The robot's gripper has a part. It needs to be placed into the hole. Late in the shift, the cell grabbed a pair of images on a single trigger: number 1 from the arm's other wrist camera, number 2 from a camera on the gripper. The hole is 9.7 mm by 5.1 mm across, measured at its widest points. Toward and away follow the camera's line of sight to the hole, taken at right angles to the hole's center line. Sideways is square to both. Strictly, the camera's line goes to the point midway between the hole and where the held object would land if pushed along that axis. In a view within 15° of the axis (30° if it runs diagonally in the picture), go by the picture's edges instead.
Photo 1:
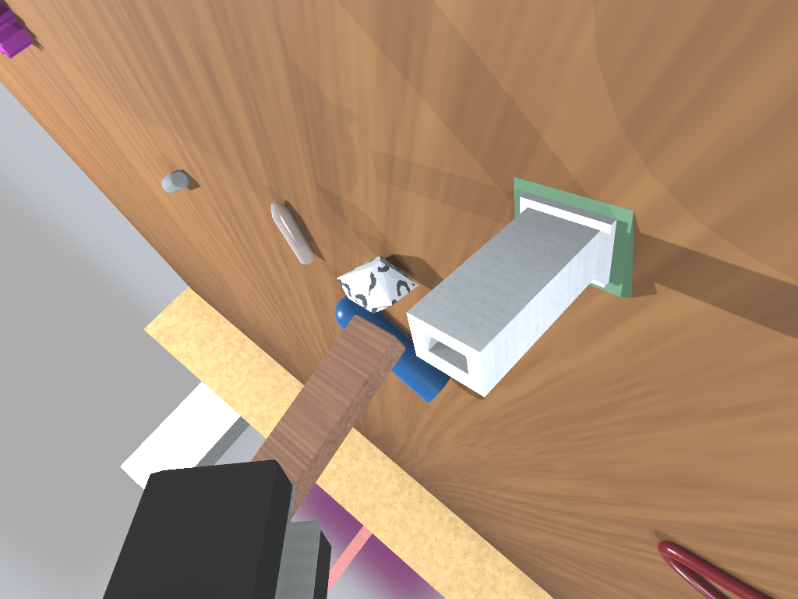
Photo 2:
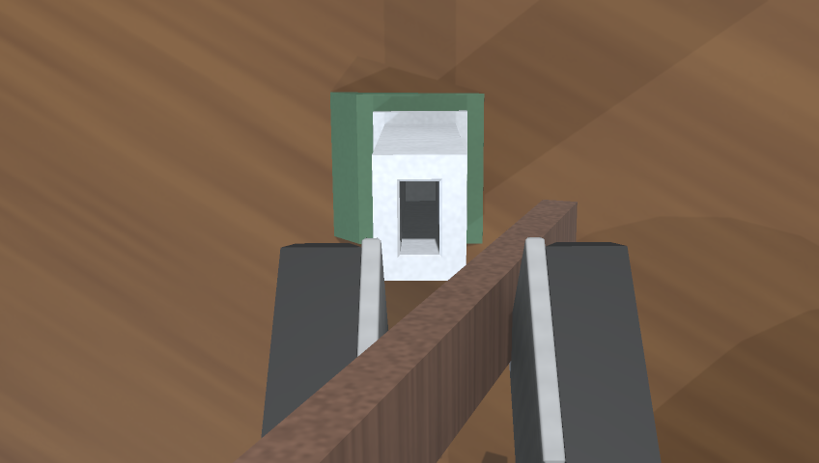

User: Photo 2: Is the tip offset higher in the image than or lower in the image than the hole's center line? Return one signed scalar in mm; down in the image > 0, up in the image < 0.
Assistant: 0
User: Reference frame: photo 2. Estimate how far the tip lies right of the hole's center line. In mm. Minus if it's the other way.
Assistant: 16
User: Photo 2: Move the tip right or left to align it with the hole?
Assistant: left
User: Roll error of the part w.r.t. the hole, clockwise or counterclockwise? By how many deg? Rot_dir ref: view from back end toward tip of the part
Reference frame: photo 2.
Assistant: 0 degrees
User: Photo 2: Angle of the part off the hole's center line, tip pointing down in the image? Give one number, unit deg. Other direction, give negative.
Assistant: -1
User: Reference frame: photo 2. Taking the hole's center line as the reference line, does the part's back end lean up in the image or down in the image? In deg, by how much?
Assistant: down, 1 degree
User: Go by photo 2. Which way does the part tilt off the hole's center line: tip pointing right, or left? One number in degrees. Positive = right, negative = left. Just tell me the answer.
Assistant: 21
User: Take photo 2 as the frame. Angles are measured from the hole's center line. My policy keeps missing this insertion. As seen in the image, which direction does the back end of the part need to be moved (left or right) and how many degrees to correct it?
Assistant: Right, 21 degrees
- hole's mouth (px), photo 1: (445, 354)
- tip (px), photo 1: (380, 330)
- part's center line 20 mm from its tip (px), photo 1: (300, 446)
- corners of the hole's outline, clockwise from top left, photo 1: (423, 333), (464, 356), (467, 375), (427, 351)
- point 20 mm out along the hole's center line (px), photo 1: (365, 431)
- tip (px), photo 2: (559, 236)
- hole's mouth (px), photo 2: (419, 218)
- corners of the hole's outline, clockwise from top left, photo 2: (399, 181), (439, 181), (439, 255), (400, 255)
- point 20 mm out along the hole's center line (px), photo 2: (418, 258)
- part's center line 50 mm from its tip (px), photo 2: (387, 423)
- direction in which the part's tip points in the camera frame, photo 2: [0.37, -0.23, 0.90]
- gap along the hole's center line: 12 mm
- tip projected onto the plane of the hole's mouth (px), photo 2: (545, 215)
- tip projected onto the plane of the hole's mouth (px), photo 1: (431, 286)
